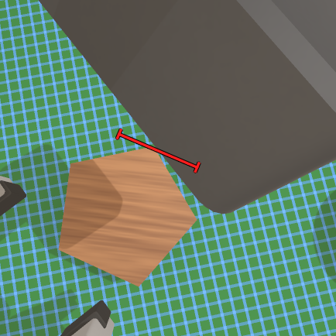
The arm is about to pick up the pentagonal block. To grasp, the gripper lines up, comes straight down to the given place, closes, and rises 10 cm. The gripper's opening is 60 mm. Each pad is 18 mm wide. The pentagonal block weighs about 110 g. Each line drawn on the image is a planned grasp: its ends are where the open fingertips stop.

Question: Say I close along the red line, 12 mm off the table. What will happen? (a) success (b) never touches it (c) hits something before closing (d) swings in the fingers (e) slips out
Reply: e
